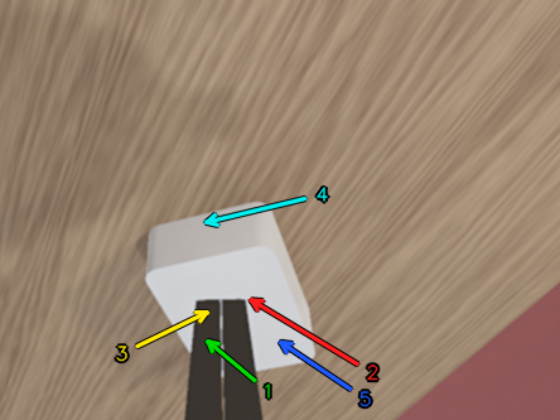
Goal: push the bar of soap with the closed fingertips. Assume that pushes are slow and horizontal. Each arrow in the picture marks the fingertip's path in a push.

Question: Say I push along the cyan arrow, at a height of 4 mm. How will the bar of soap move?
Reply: It slides, and turns counterclockwise by about 30° (seen from above).
